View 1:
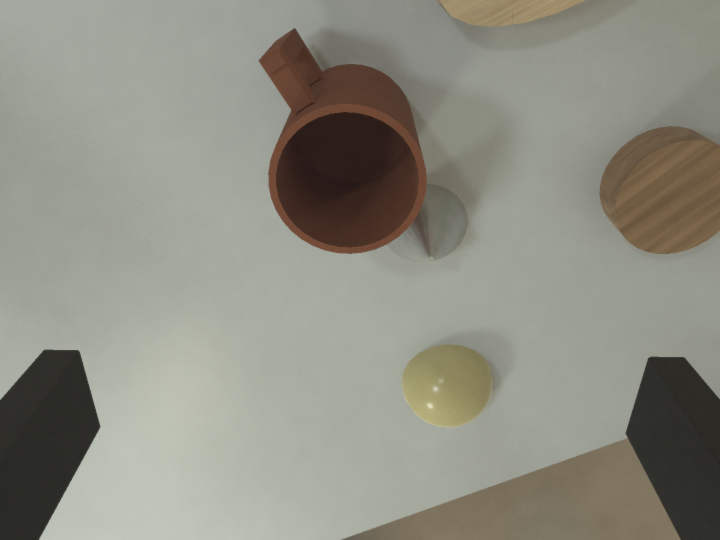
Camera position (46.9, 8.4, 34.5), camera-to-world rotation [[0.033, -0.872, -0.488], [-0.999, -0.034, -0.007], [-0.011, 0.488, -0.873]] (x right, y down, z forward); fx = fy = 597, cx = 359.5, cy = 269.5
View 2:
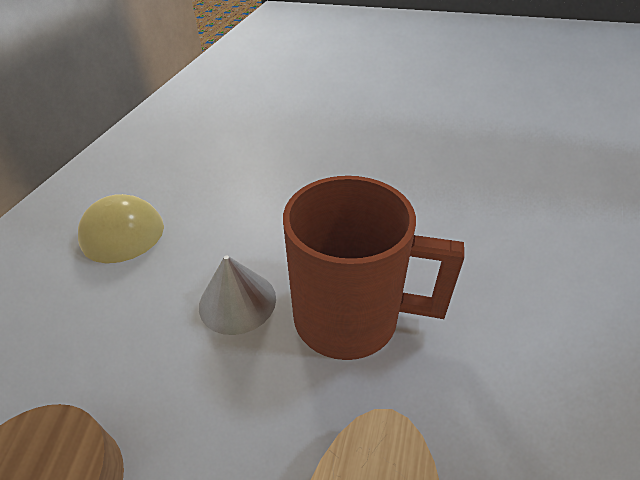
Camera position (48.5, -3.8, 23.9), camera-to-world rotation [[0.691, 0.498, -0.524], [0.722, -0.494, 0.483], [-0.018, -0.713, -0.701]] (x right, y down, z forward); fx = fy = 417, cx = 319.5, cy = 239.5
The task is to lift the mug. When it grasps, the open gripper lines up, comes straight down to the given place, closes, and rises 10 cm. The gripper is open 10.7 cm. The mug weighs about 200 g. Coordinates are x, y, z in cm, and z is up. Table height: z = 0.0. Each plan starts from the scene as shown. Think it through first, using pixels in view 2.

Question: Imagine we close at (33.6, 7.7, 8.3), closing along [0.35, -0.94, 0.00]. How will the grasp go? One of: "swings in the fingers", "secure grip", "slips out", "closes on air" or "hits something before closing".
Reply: Open fingertips: (239, 269) and (329, 159)
Their height above the table: 8.3 cm
Way in: clear.
The fingers overlap it by 0.7 cm from their tips.
They meet a corner or a slope.
That's too steep for friction to hold.
Answer: slips out

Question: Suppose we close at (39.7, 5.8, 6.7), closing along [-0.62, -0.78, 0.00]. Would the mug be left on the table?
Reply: Open fingertips: (237, 310) and (446, 292)
Their height above the table: 6.7 cm
Way in: clear.
The fingers overlap it by 2.3 cm from their tips.
They only catch its edge, so the first finger pushes it aside.
Answer: Yes

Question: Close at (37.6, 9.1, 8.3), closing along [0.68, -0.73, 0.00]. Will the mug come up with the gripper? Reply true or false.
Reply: Open fingertips: (359, 306) and (358, 170)
Their height above the table: 8.3 cm
Way in: clear.
The fingers overlap it by 0.7 cm from their tips.
Width at the pads: 7.1 cm
Once gripped, the pads press on it head-on.
Weight: about 200 g
Center of mass: (356, 277), 0.1 cm horizontally from the middle of where it's gripped
The pads can hold that.
Answer: true

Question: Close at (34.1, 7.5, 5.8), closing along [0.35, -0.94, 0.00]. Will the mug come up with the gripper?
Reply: Open fingertips: (249, 306) and (332, 193)
Their height above the table: 5.8 cm
Way in: clear.
The fingers overlap it by 3.3 cm from their tips.
They meet a corner or a slope.
That's too steep for friction to hold.
Answer: No.

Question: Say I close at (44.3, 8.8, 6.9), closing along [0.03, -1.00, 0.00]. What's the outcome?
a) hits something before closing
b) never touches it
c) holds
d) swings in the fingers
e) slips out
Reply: Open fingertips: (385, 394) and (507, 259)
Their height above the table: 6.9 cm
Way in: clear.
Between the pads: nothing. They close 0.5 cm to the side of it.
Answer: b
